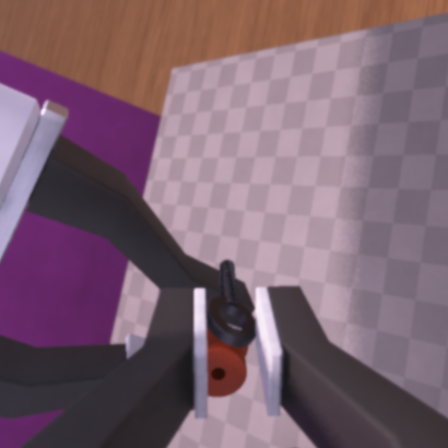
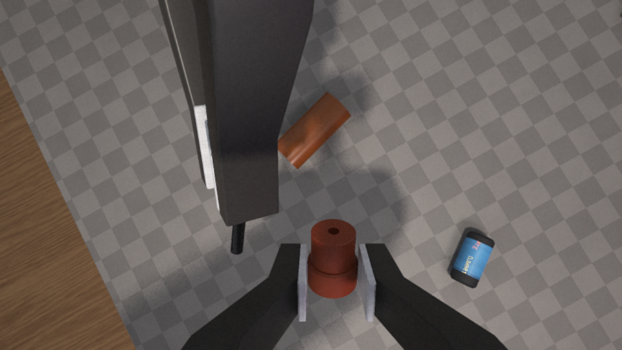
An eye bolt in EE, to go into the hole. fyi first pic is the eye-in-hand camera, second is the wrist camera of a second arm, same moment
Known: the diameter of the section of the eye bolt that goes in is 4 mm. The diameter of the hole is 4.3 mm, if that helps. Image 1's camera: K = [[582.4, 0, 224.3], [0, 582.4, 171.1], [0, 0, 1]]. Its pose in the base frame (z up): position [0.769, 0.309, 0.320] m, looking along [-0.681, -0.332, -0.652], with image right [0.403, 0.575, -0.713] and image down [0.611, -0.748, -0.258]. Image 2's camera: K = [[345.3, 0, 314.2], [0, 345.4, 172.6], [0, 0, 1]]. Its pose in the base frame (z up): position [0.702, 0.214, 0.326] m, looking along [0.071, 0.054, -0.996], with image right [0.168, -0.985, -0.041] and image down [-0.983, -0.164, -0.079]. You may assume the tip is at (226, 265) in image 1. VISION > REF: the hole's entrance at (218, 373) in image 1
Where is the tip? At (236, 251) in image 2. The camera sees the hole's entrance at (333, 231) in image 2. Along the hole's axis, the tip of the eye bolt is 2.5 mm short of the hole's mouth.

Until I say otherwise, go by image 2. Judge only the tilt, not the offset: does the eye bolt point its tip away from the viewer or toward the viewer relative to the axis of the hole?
Toward
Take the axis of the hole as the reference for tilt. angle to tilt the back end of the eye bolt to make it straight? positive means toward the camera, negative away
+4°
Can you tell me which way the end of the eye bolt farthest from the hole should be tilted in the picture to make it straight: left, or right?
Left
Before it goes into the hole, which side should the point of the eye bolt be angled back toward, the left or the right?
It should be angled back toward the right.
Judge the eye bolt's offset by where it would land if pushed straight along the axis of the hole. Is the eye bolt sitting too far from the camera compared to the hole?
No
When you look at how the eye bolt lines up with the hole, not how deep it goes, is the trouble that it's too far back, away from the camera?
No
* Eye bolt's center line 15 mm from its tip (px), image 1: (229, 303)
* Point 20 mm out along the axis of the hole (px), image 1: (221, 424)
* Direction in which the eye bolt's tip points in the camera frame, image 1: [-0.04, -0.46, 0.89]
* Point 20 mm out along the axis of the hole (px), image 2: (334, 182)
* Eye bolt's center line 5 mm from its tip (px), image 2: (237, 238)
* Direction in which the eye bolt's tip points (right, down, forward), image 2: [-0.16, 0.92, 0.37]
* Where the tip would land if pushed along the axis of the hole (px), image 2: (237, 257)
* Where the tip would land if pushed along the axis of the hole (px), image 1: (226, 261)
